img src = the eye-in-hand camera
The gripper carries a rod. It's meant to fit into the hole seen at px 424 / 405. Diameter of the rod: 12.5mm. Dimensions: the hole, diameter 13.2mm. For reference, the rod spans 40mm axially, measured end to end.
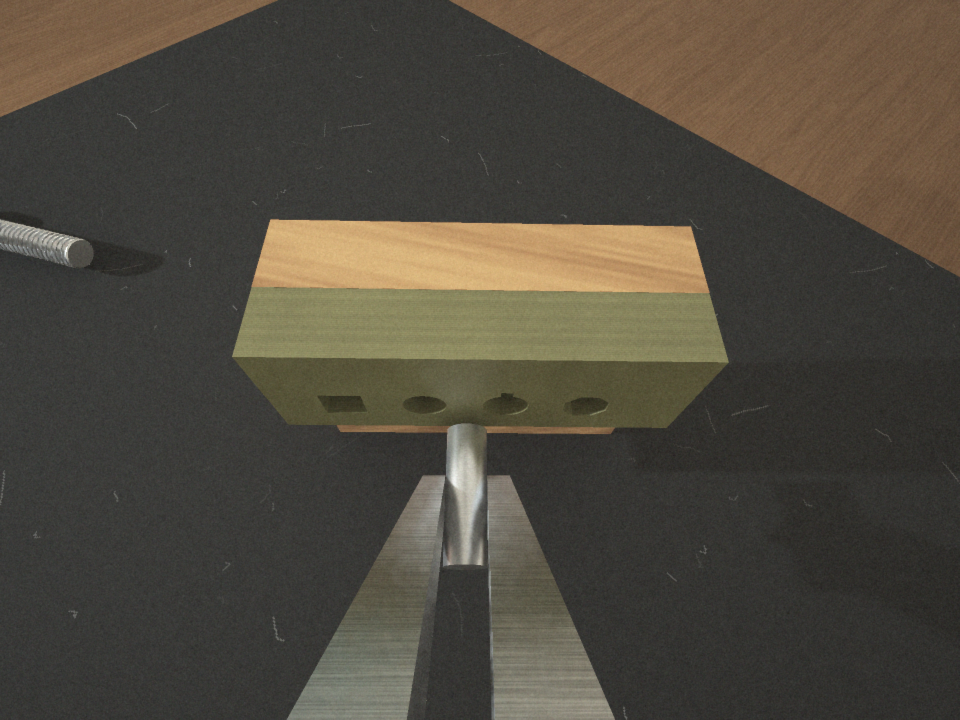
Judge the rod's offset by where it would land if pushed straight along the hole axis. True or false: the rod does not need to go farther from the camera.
True

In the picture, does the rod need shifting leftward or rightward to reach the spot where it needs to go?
It needs shifting leftward.

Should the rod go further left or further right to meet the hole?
left

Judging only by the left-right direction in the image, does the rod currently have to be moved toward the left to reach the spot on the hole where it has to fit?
Yes
